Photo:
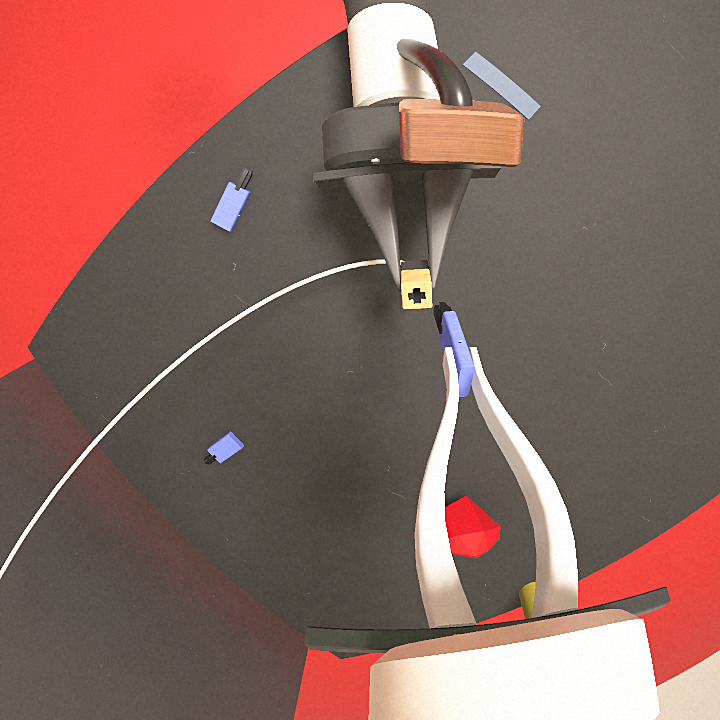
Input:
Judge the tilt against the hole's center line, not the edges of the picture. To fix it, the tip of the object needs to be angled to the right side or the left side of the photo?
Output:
It needs to be angled to the right side.

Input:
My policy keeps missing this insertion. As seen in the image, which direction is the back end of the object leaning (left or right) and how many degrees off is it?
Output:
Right, 6.3 degrees

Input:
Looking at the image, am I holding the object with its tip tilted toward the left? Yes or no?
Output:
Yes

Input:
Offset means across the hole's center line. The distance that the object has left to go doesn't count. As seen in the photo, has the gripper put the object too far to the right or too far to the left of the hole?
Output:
It has put it too far to the right.

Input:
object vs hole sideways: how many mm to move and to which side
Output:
12 mm, left

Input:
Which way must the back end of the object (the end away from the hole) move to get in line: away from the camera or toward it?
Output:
Toward it
